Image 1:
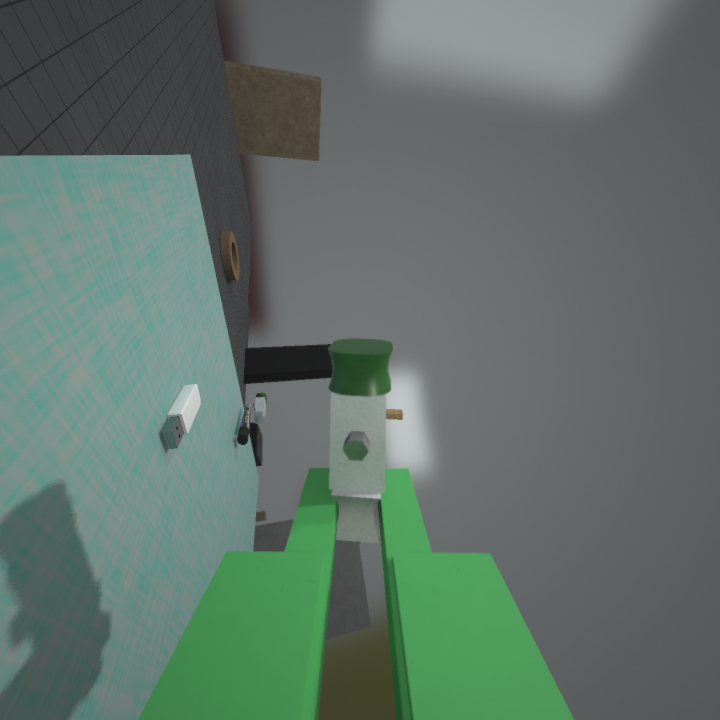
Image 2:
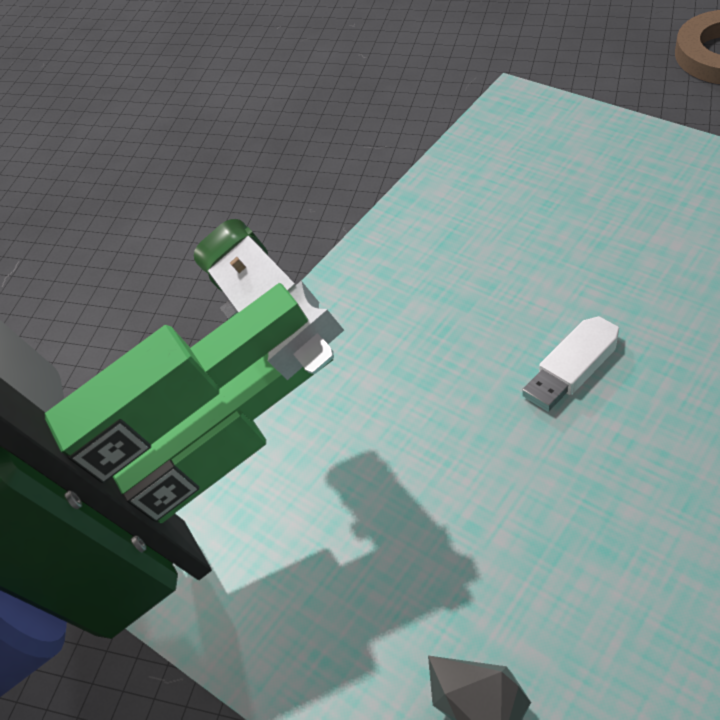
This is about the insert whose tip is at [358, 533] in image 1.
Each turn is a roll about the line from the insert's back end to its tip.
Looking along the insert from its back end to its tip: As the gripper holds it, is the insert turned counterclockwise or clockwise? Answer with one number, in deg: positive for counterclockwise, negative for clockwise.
-5
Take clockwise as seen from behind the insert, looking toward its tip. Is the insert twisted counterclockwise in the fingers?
No
